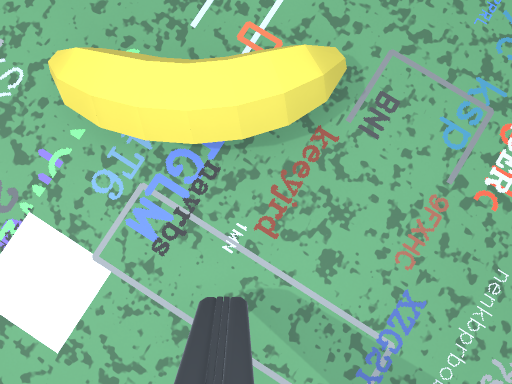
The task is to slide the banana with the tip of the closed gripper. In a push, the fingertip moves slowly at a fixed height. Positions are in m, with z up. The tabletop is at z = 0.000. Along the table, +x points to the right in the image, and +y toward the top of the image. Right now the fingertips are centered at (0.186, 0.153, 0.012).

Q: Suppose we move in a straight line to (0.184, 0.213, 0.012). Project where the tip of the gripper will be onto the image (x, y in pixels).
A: (220, 101)

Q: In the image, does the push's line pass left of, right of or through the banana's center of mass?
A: Right of it

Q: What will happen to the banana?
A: It slides, and turns counterclockwise by about 10° (seen from above).

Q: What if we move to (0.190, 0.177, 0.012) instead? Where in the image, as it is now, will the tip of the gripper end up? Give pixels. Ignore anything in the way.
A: (238, 218)

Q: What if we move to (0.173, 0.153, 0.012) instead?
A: (180, 302)

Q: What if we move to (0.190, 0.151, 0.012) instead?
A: (237, 306)

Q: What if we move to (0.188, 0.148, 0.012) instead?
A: (230, 319)

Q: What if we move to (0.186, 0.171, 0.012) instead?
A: (224, 240)

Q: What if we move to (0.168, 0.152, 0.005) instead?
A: (168, 299)
